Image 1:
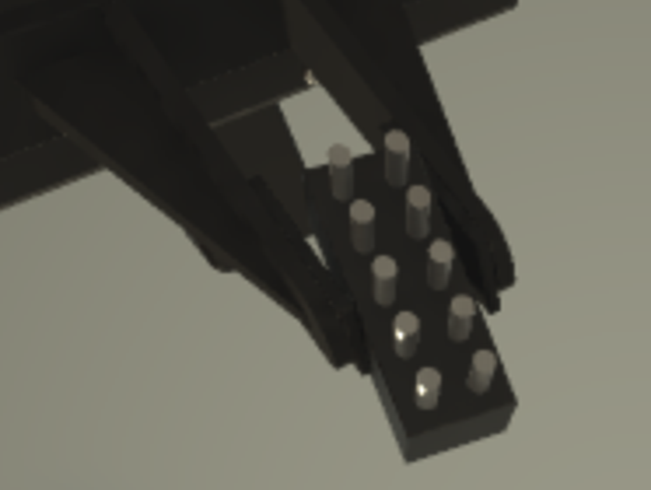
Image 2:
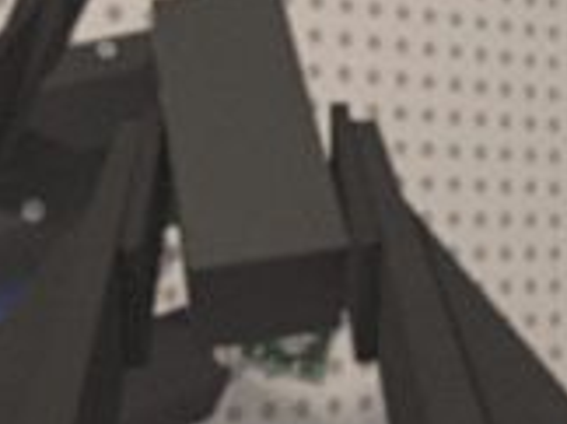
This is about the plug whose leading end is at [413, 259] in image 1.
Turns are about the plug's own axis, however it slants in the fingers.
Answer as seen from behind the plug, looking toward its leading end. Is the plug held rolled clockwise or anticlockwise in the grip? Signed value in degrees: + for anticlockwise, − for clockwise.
9
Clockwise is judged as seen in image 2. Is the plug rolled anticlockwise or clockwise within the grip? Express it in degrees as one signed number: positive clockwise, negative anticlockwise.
-9
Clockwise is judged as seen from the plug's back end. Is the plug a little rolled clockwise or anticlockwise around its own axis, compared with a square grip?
Anticlockwise
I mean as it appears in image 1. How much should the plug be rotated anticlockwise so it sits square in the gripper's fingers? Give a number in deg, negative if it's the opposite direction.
9
